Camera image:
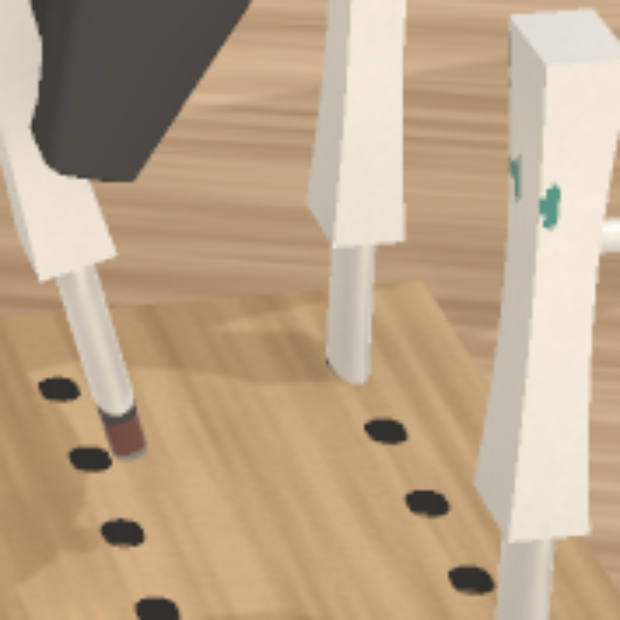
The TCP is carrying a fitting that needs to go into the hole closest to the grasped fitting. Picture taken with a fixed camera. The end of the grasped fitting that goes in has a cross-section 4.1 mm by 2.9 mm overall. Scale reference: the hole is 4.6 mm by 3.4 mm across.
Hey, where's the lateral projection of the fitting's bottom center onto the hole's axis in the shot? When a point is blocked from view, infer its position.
[124, 438]
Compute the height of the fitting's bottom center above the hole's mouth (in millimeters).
8.7 mm
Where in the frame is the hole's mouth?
[122, 533]
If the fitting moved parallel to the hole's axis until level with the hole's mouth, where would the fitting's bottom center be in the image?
[127, 543]
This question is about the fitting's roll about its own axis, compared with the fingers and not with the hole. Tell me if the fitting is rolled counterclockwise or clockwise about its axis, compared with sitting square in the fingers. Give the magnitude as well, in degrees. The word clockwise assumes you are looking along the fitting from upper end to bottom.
Can't tell exactly from this view: probably between 4° clockwise and 29° counterclockwise. A closer look or another angle would help.
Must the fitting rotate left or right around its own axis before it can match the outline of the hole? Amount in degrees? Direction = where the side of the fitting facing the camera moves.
Hard to tell from this view: somewhere between 11° left and 22° right. I'd look again from closer, or from another side.
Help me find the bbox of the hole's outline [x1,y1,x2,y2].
[100, 519, 145, 547]
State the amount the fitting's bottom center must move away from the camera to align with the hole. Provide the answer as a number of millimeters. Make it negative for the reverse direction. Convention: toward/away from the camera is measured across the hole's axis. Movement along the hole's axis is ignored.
1.6
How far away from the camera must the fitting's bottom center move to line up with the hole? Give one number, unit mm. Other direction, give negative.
1.6
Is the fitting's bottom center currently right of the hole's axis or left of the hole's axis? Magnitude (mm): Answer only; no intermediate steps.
Right, 0.4 mm
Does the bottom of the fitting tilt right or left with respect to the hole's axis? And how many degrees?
Right, 16°
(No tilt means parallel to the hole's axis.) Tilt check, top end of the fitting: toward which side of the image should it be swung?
Right
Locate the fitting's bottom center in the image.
[129, 448]
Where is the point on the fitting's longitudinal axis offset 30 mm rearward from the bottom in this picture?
[28, 119]
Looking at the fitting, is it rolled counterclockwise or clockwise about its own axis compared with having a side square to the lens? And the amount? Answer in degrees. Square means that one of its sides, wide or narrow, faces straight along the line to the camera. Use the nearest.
Unclear from this view: somewhere between 20° clockwise and 13° counterclockwise. A closer look or another angle would help.
